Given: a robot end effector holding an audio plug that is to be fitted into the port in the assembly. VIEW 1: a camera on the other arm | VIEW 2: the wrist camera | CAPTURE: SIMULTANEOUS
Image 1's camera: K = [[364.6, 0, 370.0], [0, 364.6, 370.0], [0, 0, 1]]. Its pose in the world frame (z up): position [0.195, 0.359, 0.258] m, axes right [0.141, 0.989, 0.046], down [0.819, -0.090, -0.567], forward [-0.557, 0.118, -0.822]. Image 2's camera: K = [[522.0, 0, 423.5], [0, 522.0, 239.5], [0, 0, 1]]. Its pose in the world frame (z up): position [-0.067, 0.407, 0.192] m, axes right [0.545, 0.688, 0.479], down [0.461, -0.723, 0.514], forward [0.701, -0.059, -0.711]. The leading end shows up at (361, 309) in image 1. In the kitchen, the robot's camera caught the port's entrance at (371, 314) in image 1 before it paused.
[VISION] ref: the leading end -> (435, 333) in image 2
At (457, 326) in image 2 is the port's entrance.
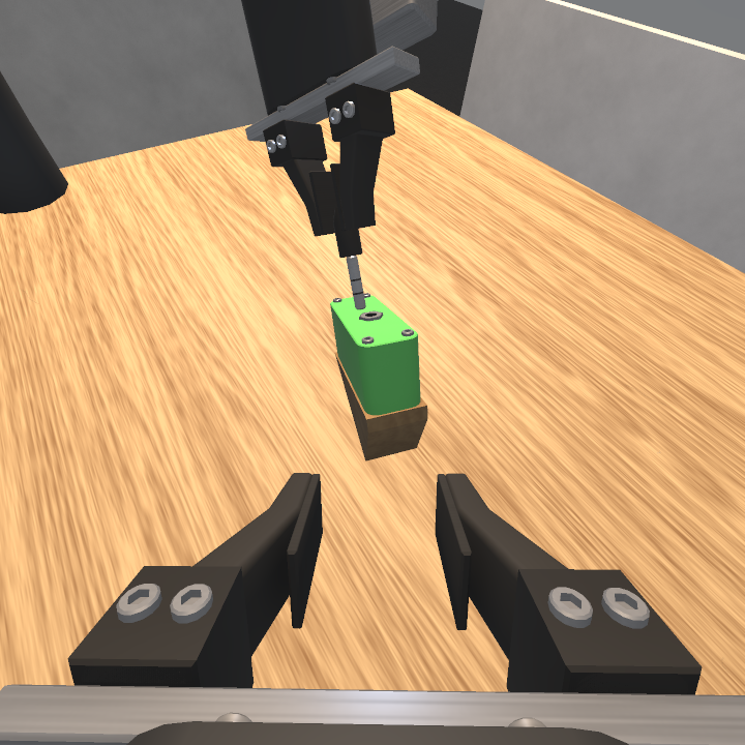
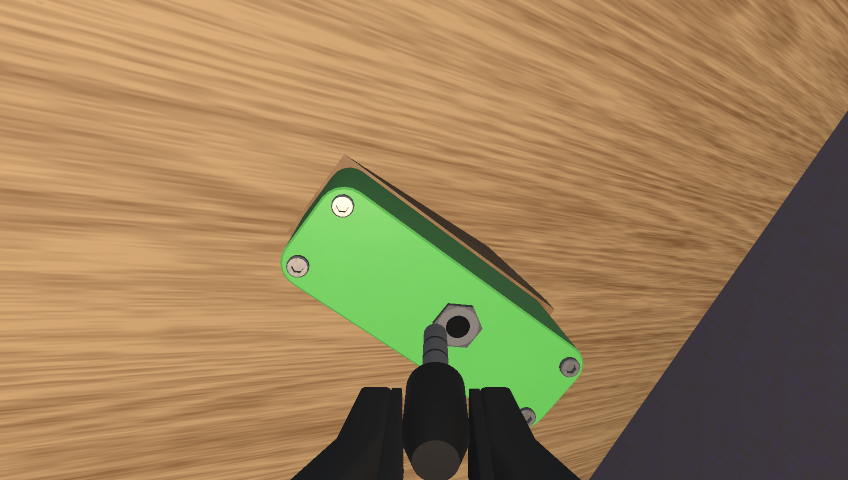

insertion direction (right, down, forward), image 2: [-0.10, -0.26, 0.96]
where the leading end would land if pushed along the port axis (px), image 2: (434, 328)
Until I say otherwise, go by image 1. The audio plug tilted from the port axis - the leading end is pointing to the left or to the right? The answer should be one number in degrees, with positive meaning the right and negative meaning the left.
4
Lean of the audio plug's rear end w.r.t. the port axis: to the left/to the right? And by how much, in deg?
left, 4°
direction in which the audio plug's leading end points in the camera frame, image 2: [0.02, -0.24, 0.97]
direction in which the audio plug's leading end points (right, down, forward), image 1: [0.17, 0.92, 0.35]
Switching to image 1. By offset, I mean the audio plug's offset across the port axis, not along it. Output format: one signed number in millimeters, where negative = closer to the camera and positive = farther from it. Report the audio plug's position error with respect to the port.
4.1
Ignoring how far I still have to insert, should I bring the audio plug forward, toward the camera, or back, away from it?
I should bring it forward.
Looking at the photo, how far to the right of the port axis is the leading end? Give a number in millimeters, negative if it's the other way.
-5.4
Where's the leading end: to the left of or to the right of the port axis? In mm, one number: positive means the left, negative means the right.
5.4
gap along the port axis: 2.8 mm
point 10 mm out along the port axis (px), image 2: (463, 342)
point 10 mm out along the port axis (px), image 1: (369, 297)
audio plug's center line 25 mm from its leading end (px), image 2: (435, 377)
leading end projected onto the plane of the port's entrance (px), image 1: (361, 313)
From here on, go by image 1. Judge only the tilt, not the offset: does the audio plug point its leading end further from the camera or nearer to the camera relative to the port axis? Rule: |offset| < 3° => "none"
nearer
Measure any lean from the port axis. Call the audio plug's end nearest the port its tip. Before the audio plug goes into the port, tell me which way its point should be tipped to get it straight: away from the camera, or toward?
Away
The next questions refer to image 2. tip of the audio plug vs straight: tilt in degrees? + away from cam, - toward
+4°
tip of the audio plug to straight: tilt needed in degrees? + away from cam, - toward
-4°
